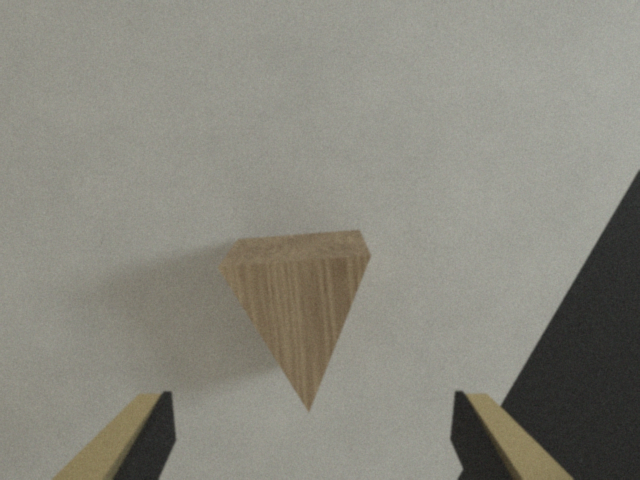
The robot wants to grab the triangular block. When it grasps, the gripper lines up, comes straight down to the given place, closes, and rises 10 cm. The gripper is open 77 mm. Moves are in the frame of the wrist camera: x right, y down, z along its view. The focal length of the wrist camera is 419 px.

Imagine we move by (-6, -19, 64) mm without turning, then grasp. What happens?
It's held firmly, and lifts cleanly.

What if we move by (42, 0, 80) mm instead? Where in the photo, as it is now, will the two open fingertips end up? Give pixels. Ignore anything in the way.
(323, 343) and (487, 344)

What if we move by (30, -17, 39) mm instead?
(291, 325) and (498, 325)
